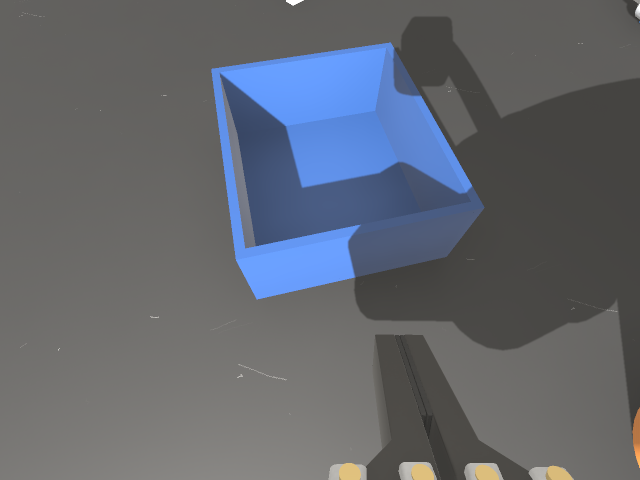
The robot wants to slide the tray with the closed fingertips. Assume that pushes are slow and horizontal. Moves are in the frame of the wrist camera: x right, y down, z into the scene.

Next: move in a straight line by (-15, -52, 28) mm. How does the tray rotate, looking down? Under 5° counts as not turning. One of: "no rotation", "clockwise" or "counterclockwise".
no rotation
